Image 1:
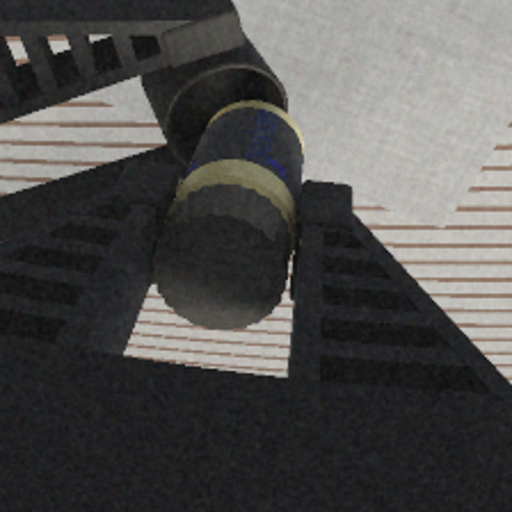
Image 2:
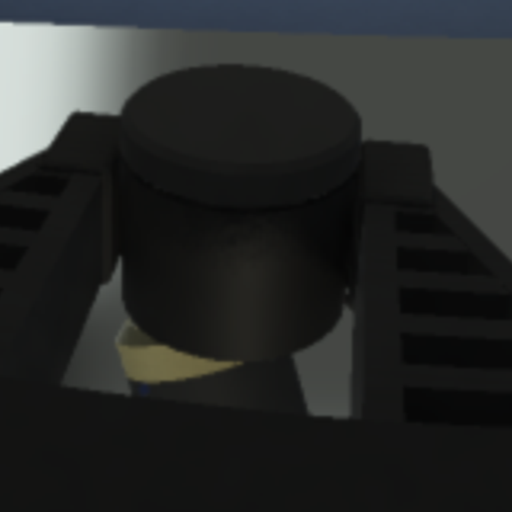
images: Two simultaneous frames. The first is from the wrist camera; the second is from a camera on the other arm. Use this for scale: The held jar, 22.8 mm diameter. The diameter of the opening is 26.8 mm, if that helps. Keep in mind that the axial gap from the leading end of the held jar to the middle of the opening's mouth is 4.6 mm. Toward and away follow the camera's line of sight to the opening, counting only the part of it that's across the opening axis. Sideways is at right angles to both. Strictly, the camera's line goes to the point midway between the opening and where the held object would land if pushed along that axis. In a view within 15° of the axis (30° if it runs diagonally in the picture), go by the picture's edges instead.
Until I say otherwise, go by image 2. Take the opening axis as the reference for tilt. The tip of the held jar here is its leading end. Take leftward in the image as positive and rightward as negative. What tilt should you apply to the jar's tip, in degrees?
-17°

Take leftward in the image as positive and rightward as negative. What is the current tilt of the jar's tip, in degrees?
17°

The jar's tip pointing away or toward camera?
away

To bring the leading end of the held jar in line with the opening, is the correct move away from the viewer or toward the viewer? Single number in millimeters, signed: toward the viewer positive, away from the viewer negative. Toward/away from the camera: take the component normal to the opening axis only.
3.9

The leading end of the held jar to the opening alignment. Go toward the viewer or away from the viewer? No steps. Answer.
Toward

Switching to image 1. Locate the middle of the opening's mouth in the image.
[228, 120]

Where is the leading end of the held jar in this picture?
[253, 146]

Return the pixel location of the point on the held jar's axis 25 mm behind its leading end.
[241, 191]

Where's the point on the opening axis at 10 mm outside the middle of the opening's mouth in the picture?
[242, 144]

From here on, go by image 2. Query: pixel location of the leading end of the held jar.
[192, 305]

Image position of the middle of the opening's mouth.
[233, 295]

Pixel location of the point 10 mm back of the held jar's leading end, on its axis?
[211, 373]

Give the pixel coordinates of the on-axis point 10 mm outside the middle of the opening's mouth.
[230, 355]

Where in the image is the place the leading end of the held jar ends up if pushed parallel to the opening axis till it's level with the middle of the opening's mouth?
[193, 277]

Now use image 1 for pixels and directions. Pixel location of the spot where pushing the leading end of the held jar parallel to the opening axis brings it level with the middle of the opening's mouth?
[247, 135]

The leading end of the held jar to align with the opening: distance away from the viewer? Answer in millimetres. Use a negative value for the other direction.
-6.4

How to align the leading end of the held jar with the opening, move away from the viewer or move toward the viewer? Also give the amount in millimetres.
Toward, 6.4 mm
